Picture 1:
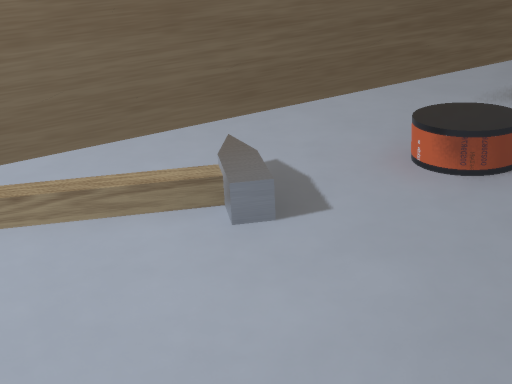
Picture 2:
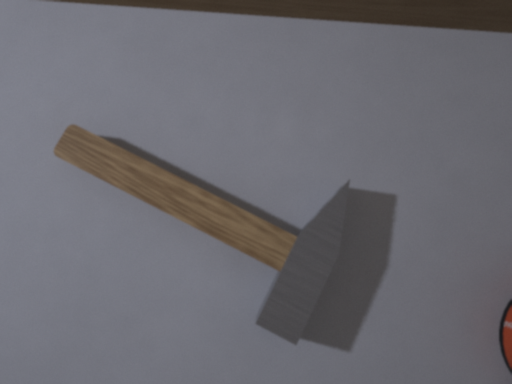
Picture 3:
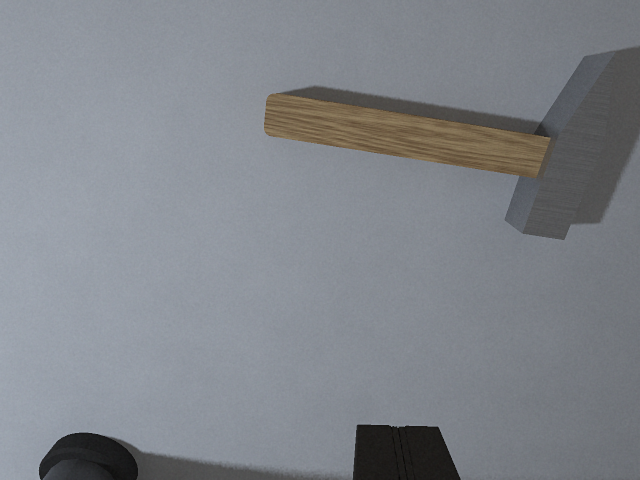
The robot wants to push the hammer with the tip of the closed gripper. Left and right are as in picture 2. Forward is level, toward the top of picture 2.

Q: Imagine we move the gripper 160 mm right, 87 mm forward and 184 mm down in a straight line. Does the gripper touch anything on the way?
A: No
